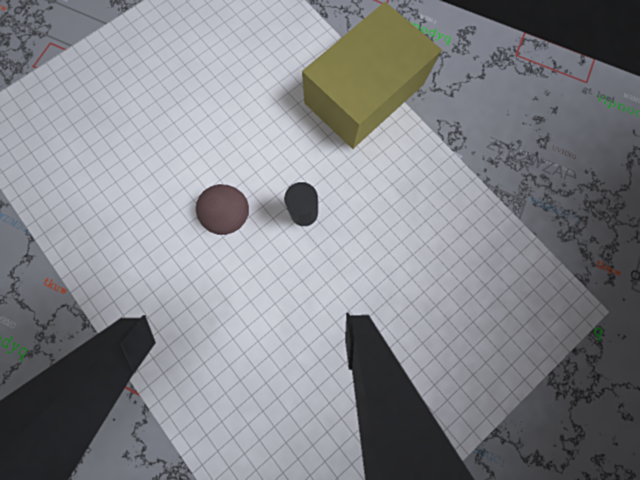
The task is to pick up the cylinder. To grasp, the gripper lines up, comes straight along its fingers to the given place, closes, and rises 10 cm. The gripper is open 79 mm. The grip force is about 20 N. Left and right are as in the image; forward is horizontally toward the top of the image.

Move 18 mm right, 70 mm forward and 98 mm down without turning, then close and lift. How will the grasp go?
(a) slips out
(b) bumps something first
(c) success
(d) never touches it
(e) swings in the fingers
d

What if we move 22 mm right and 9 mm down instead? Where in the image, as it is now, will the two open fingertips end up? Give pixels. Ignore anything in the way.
[213, 325] and [392, 323]

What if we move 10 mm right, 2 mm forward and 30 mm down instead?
[208, 314] and [359, 313]

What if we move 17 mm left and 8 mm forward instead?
[112, 308] and [304, 306]

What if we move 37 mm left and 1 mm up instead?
[58, 329] and [253, 326]

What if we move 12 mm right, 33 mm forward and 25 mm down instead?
[211, 255] and [362, 254]

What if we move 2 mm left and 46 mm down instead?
[198, 315] and [334, 313]

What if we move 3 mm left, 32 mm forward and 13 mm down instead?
[169, 254] and [336, 252]

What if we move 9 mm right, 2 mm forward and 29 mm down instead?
[205, 314] and [357, 312]
